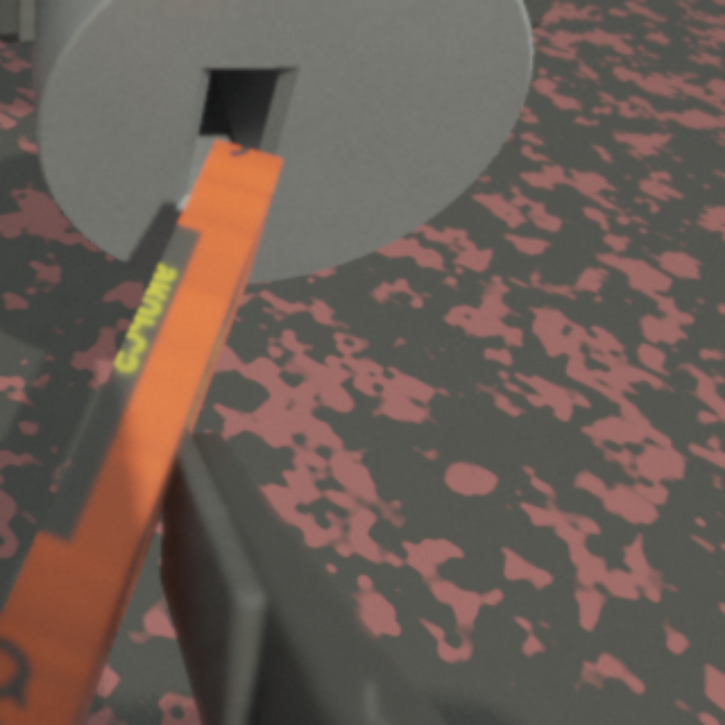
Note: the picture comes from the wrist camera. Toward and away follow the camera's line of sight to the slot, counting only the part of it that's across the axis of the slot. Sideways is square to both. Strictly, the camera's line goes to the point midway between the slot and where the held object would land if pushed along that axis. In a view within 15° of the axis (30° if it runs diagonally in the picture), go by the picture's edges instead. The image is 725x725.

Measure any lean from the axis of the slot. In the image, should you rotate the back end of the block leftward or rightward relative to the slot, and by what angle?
Rightward, 24°
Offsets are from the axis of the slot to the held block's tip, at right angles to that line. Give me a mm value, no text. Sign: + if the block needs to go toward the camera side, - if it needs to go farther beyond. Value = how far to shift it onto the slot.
-2.7
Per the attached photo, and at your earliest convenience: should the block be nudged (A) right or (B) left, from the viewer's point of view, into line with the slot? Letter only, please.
A
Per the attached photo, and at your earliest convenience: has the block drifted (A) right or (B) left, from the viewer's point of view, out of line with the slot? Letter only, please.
B
